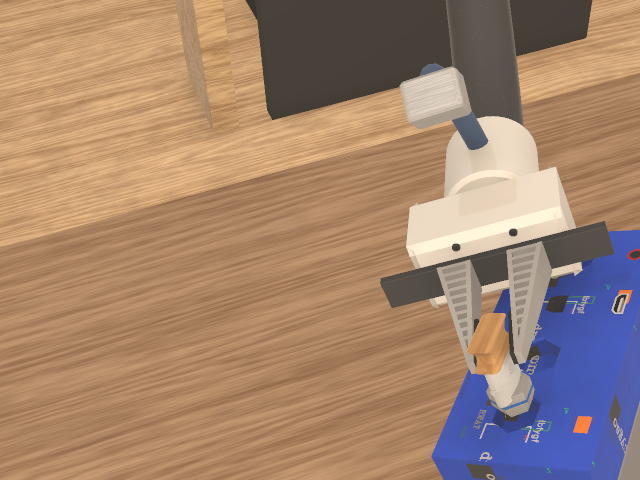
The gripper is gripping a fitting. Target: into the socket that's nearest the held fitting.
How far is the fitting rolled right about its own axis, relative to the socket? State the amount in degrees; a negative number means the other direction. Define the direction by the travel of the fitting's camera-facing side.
2

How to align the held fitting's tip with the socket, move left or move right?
Left

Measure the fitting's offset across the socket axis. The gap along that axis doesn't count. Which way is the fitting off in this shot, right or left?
It's off to the right.

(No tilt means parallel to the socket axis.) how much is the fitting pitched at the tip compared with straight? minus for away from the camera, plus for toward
+3°

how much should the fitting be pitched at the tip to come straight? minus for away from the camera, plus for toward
-3°
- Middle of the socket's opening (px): [515, 412]
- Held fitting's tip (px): [516, 404]
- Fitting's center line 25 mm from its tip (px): [502, 370]
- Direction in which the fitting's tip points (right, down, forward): [0.39, 0.79, 0.48]
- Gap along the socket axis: 3.2 mm
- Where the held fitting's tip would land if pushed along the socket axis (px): [518, 408]
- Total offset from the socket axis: 2.6 mm
